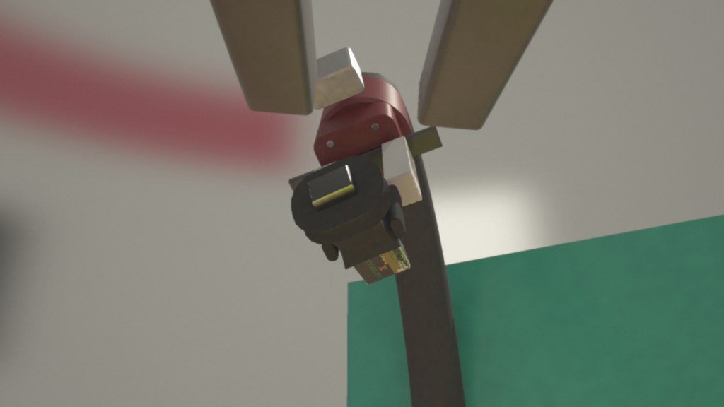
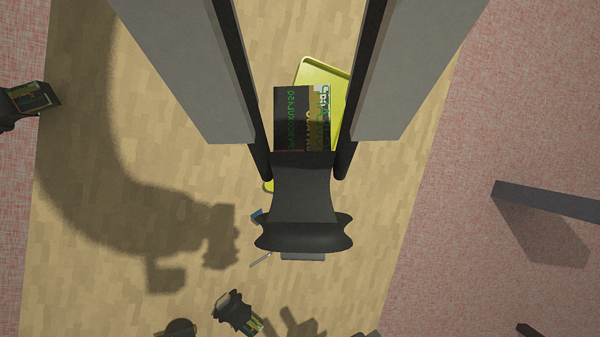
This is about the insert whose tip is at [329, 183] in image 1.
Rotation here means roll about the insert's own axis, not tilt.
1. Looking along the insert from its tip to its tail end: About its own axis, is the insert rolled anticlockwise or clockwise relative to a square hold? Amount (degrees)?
anticlockwise, 4°
